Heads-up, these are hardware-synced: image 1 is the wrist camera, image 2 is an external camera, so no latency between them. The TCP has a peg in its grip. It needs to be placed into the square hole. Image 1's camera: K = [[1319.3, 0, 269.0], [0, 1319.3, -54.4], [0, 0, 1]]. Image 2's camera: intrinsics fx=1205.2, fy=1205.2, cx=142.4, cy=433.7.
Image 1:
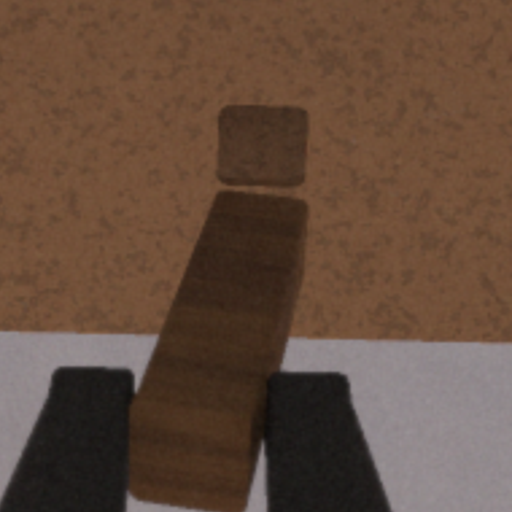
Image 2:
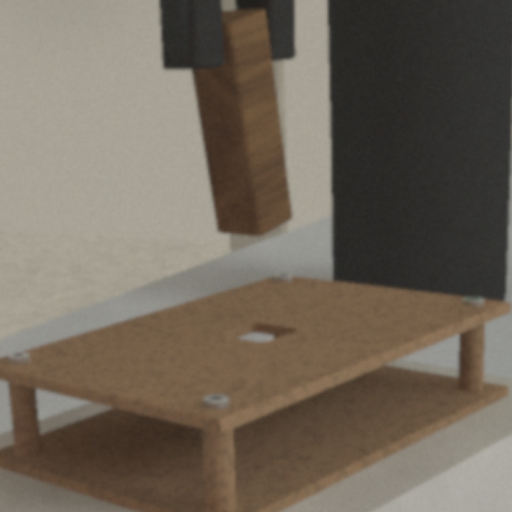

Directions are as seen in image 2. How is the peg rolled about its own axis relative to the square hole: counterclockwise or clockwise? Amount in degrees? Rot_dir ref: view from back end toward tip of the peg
0 degrees
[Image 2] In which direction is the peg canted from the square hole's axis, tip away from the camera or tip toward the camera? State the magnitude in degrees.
Away, 9 degrees
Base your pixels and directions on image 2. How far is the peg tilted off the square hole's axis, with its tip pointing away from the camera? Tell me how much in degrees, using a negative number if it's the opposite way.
+9
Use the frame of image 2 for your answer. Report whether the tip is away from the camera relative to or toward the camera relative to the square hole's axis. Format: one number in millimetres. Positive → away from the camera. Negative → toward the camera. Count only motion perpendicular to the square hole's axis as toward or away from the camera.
-1.0
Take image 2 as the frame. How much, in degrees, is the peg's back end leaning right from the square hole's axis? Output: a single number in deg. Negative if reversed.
-6
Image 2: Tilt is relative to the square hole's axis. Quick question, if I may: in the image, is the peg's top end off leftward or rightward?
It is off 6° leftward.
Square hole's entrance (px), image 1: (262, 146)
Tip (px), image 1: (260, 235)
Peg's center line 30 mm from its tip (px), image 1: (206, 403)
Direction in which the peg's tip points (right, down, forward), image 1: [0.16, -0.31, 0.94]
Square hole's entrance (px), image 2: (258, 332)
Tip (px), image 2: (255, 224)
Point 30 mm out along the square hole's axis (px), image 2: (253, 174)
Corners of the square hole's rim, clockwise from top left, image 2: (216, 334), (253, 322), (300, 329), (262, 342)
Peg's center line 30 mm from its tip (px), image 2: (231, 61)
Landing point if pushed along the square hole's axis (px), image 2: (258, 333)
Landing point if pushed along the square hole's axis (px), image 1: (256, 150)
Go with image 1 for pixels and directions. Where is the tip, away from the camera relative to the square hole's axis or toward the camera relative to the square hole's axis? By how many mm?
Away, 0.6 mm
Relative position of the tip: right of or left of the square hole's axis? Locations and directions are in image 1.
Left
